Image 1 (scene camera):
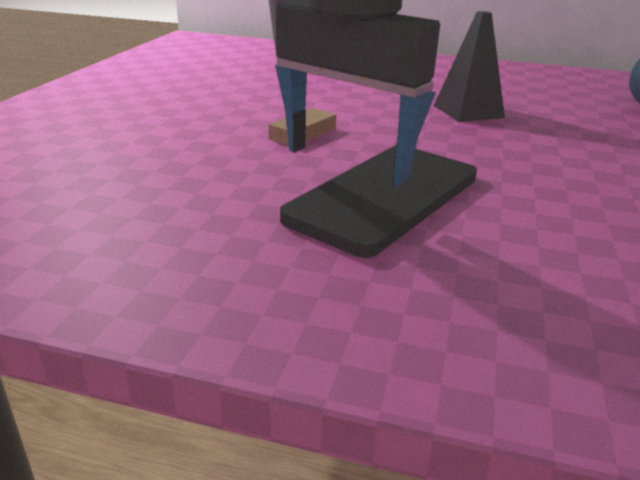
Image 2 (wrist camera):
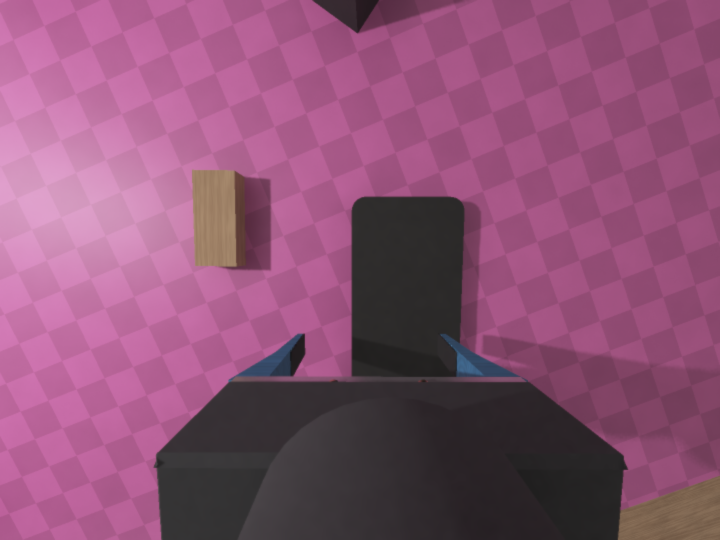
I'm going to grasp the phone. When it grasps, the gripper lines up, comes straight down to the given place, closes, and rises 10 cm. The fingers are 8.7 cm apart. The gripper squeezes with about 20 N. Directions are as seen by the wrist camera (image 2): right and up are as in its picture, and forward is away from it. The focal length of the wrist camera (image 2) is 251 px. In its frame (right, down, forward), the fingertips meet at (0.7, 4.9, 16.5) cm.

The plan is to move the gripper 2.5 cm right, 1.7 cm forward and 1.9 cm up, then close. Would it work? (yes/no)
yes

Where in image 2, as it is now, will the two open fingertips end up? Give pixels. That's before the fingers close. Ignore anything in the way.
(345, 310) and (464, 310)

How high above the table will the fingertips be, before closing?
0.6 cm

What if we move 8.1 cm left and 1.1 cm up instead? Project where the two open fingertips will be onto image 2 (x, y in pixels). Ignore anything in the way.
(181, 327) and (313, 327)
